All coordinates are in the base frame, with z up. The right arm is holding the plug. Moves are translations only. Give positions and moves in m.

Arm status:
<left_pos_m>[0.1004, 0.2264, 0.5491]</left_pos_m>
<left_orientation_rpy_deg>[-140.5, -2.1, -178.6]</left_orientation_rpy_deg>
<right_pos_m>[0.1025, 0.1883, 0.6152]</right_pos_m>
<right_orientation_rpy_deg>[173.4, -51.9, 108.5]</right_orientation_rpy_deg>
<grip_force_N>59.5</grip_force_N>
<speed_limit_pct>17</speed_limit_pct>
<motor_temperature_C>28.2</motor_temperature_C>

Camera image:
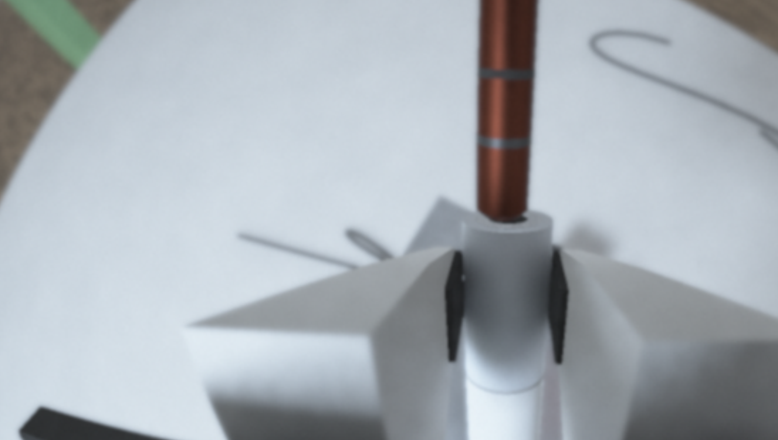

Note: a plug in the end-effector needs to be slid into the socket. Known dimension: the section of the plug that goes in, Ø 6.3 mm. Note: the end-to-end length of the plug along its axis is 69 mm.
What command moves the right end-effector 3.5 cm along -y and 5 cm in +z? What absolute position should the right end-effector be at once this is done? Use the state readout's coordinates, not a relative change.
[0.1025, 0.1533, 0.6652]
